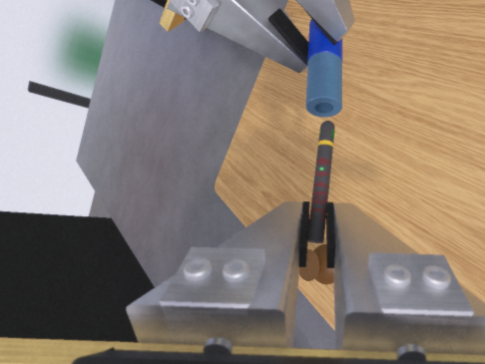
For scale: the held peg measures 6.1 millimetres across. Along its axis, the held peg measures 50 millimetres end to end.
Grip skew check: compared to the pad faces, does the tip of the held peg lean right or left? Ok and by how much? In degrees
4° right
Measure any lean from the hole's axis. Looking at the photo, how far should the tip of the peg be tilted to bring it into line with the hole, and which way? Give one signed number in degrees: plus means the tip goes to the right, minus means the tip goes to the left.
-4°
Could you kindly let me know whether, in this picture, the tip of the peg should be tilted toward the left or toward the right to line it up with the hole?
The tip should be tilted toward the left.
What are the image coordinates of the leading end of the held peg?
(328, 121)
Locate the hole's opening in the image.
(324, 108)
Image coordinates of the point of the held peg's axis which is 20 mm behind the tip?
(323, 166)
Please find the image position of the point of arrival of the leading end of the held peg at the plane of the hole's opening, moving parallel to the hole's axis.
(328, 109)
